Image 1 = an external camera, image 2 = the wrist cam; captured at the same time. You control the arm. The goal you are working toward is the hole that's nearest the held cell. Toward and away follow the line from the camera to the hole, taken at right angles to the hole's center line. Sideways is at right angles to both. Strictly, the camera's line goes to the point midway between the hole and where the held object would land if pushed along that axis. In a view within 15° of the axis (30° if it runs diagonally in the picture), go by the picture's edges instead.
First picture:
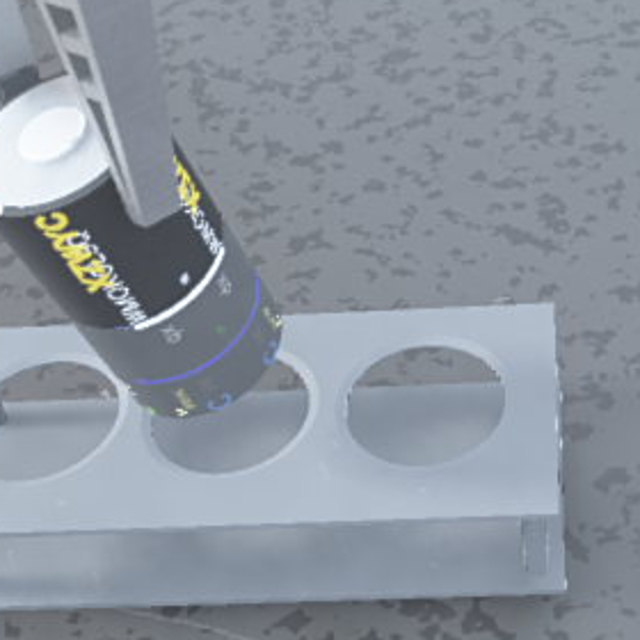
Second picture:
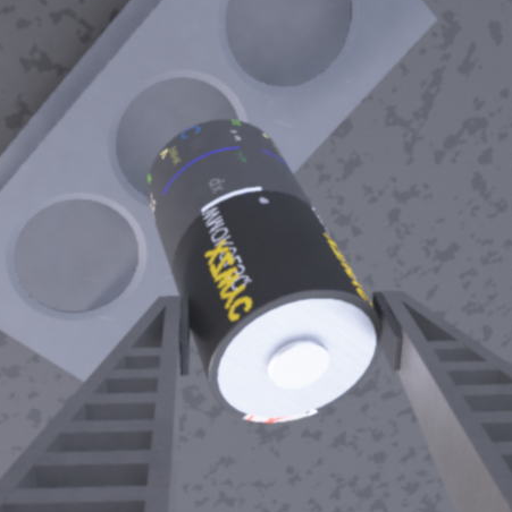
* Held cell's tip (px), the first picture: (203, 347)
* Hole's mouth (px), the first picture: (230, 408)
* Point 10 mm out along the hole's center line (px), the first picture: (220, 376)
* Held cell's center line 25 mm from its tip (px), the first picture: (148, 270)
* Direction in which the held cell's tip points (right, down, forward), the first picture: [0.26, 0.62, 0.74]
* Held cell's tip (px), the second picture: (215, 182)
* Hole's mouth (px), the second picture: (180, 143)
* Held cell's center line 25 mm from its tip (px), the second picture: (243, 244)
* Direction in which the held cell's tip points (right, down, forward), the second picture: [-0.24, -0.65, 0.72]
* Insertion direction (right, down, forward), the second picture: [-0.26, -0.46, 0.85]
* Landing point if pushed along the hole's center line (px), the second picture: (192, 153)
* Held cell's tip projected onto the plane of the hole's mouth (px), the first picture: (227, 423)
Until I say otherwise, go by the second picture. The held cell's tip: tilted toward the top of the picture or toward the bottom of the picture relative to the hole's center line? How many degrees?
13° up
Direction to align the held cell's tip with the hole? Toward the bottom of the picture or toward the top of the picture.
Up
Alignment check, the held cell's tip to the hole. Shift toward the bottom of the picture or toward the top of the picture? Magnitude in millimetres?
2.8 mm up
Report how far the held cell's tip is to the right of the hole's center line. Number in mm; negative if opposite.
3.1
